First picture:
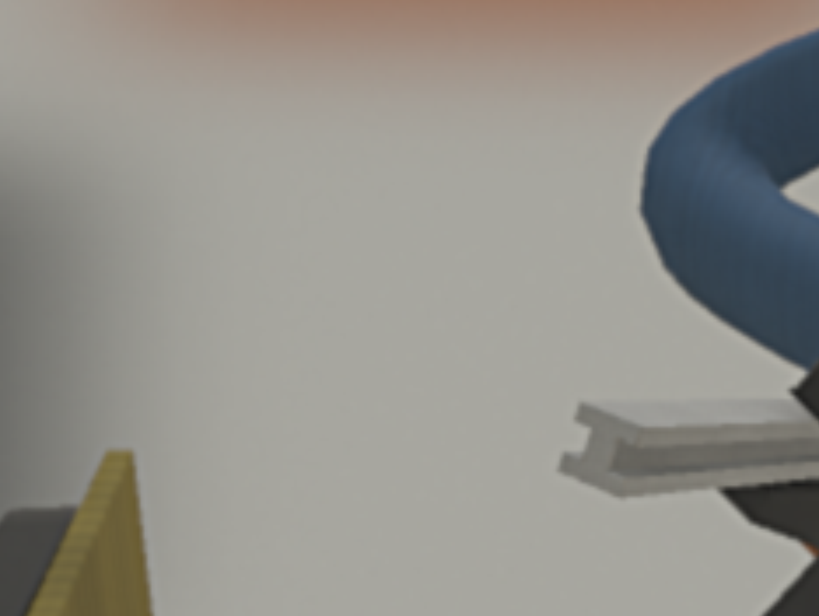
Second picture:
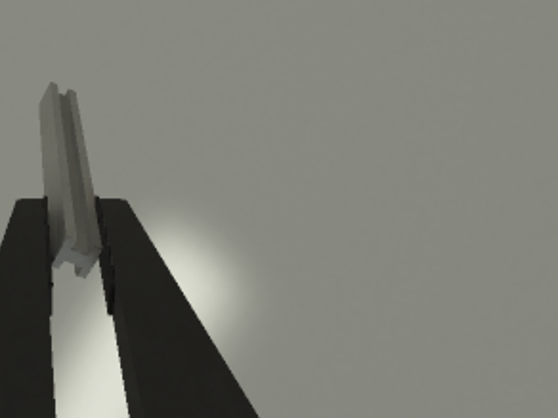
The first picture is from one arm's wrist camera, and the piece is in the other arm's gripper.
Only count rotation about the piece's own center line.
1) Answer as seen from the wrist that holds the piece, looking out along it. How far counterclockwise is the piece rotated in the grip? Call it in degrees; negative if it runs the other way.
-24
